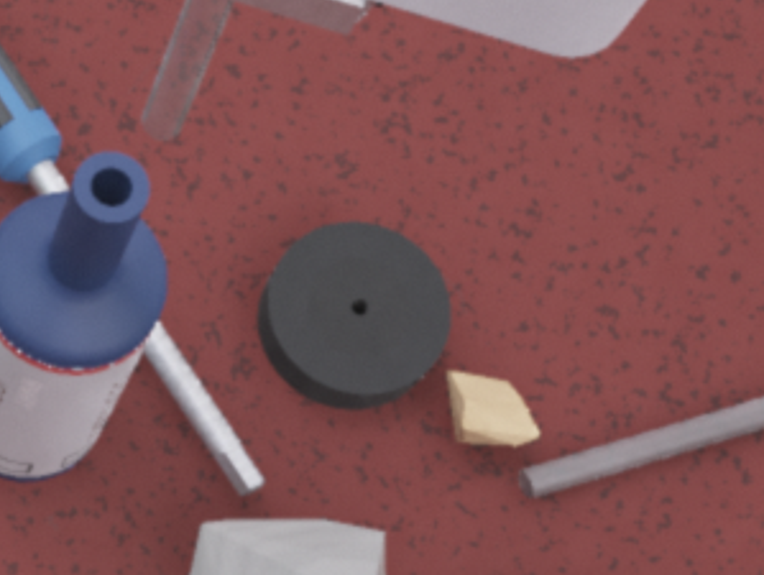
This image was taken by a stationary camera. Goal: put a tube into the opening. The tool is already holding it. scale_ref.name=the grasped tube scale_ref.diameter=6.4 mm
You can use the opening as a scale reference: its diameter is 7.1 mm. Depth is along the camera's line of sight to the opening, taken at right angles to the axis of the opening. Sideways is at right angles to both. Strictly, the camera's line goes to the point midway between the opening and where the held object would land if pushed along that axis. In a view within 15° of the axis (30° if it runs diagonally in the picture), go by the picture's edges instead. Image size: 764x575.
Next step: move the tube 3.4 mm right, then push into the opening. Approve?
Not yet. That move goes the wrong way. Move the tube 3.4 mm left. Then push it straight in.
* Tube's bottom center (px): (161, 121)
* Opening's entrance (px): (111, 187)
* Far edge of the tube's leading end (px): (169, 104)
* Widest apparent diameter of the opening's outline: 42 px
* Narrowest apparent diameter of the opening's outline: 39 px
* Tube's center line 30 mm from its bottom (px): (198, 29)
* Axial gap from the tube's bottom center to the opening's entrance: 26.7 mm
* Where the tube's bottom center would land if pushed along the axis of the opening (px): (131, 192)
